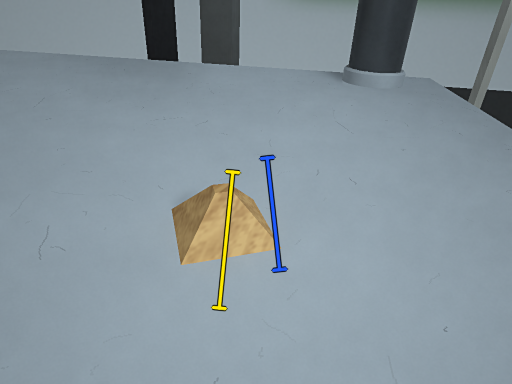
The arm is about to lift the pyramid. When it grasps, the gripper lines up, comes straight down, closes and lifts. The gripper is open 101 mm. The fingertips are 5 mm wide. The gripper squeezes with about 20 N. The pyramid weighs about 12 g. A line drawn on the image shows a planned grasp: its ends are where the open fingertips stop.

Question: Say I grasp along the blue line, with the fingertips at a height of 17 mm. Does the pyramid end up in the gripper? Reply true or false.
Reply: false
